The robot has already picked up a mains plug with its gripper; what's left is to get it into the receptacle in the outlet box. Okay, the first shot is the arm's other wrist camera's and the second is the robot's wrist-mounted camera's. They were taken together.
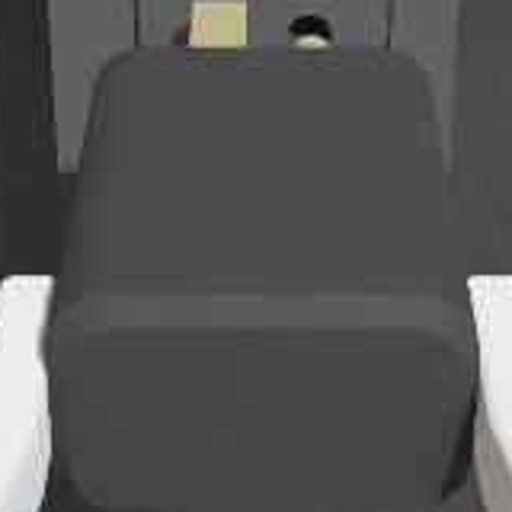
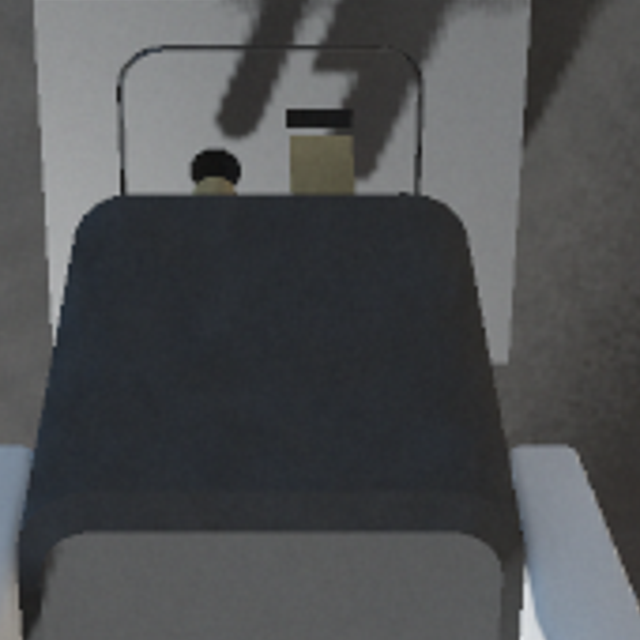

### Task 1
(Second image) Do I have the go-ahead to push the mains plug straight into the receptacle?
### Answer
Yes. It's lined up and straight, so guide it straight in.
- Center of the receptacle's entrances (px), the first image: (262, 34)
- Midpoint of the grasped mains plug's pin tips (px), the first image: (262, 50)
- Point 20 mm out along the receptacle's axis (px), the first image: (262, 122)
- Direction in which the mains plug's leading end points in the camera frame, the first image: [0.00, -0.39, 0.92]
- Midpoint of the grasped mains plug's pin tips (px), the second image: (270, 194)
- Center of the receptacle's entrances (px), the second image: (270, 170)
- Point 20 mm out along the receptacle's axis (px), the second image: (270, 274)
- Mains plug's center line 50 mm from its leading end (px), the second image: (271, 519)
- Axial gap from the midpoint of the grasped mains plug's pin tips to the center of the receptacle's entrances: 4.4 mm
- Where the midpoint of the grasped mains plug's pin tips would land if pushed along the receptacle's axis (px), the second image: (270, 172)
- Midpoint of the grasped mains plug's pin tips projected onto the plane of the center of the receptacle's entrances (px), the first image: (262, 33)
